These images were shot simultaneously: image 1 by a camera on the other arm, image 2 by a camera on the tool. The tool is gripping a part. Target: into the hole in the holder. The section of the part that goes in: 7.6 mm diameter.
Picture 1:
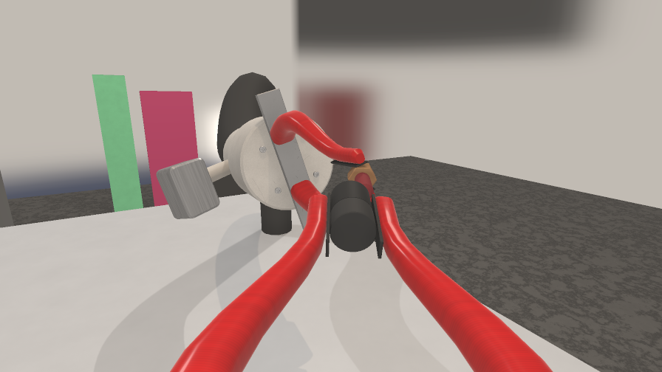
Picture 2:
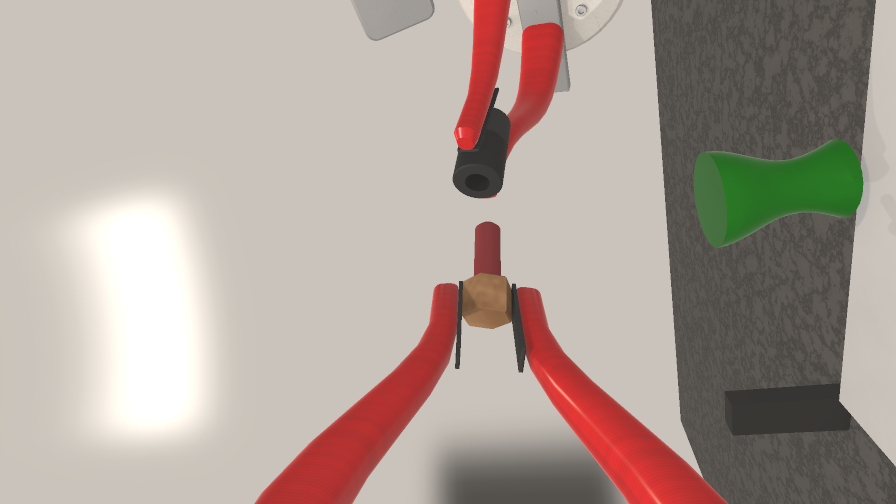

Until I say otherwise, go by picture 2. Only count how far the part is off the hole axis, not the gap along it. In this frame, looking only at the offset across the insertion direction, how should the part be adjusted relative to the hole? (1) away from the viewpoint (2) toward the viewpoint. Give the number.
2
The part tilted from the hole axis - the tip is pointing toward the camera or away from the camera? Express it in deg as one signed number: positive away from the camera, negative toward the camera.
1.1
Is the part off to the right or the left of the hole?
It's off to the right.
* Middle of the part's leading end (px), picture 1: (365, 193)
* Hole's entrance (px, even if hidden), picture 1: (349, 198)
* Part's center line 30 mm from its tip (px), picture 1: (361, 174)
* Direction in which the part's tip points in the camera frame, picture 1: [-0.03, 0.30, -0.95]
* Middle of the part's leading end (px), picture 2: (487, 226)
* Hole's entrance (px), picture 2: (477, 182)
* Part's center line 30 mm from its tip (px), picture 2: (486, 317)
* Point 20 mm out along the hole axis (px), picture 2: (467, 236)
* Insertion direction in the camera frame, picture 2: [0.17, -0.83, 0.52]
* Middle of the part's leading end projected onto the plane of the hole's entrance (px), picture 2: (492, 197)
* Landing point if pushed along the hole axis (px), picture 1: (367, 205)
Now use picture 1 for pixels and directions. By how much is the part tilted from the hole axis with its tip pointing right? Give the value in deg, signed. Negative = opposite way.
0.0
